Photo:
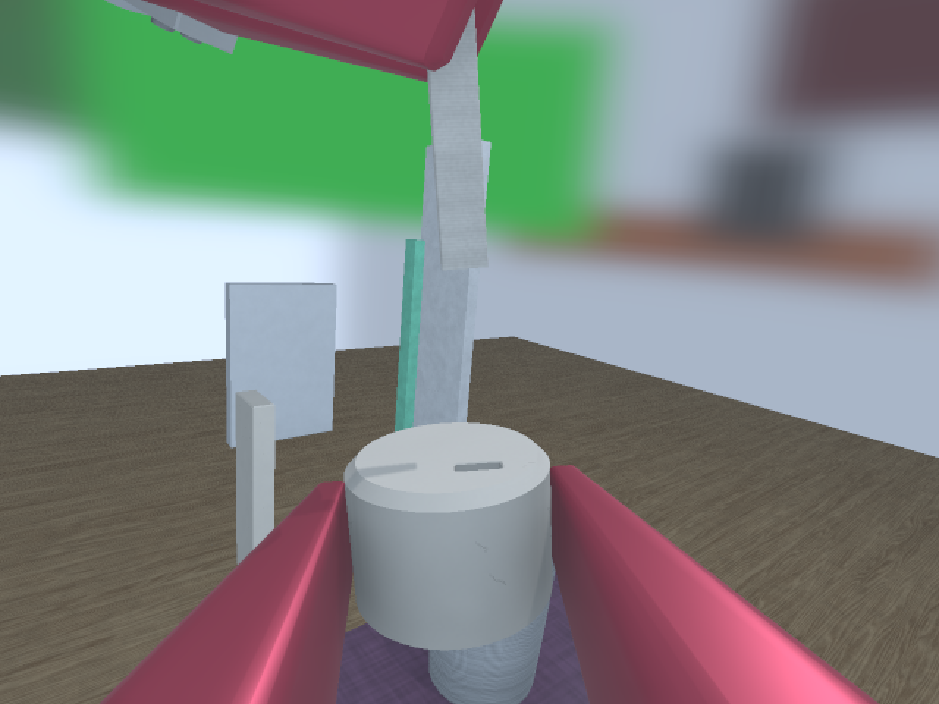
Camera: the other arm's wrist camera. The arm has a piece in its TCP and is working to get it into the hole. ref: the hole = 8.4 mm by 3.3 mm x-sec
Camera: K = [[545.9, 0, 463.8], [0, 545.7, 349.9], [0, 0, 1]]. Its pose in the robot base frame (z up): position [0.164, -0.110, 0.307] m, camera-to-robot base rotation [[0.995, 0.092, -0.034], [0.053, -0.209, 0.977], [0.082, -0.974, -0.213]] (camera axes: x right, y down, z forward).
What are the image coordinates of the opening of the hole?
(477, 465)
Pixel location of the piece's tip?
(464, 268)
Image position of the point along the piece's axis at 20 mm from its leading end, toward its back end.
(457, 146)
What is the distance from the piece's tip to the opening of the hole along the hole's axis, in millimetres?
34
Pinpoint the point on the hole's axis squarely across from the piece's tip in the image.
(468, 269)
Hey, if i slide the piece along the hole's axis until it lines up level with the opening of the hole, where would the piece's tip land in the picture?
(473, 456)
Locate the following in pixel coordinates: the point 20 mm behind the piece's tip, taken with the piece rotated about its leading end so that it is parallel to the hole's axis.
(458, 146)
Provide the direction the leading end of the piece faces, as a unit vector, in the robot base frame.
[0.14, 0.00, -0.99]
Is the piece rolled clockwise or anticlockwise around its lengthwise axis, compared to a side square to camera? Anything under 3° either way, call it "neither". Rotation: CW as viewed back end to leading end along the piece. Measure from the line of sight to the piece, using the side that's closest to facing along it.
Anticlockwise
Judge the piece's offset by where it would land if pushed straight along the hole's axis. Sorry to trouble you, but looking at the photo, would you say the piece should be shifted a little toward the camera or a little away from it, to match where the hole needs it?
toward
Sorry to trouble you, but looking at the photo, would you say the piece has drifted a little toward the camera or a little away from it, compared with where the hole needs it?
away
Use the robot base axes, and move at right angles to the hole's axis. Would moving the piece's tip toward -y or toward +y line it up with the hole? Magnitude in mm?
5 mm -y
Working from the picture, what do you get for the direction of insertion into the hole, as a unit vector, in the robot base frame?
[0.13, -0.01, -0.99]
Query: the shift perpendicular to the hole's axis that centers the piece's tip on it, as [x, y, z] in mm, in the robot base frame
[1.0, -4.5, 0.2]
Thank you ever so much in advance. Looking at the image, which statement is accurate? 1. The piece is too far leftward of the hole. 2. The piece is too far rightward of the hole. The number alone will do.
1
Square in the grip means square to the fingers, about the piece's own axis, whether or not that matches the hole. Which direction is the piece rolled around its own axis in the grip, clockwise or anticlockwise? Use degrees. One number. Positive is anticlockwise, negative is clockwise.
28
